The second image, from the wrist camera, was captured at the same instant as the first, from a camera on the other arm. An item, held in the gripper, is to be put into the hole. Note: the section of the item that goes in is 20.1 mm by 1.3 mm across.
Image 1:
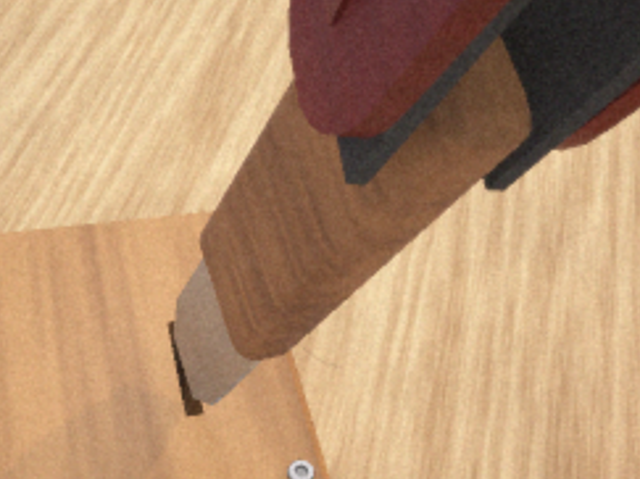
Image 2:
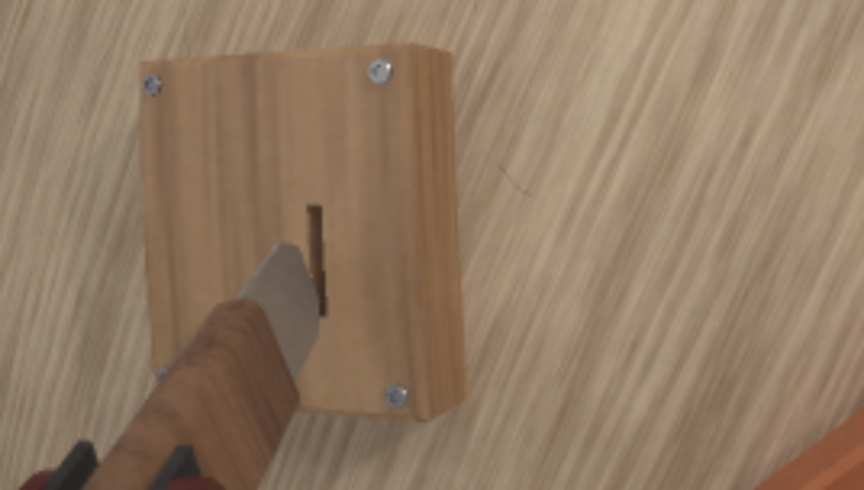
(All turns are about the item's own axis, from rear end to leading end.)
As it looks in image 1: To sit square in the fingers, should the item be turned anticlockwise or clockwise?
Clockwise

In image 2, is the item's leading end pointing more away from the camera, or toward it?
Away

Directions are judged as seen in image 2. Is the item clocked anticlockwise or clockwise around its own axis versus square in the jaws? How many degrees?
Anticlockwise, 10 degrees

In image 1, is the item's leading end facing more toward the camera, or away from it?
Away

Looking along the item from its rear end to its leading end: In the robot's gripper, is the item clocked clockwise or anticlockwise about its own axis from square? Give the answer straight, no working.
Anticlockwise

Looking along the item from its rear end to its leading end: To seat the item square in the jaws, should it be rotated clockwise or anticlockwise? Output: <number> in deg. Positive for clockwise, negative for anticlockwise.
+10
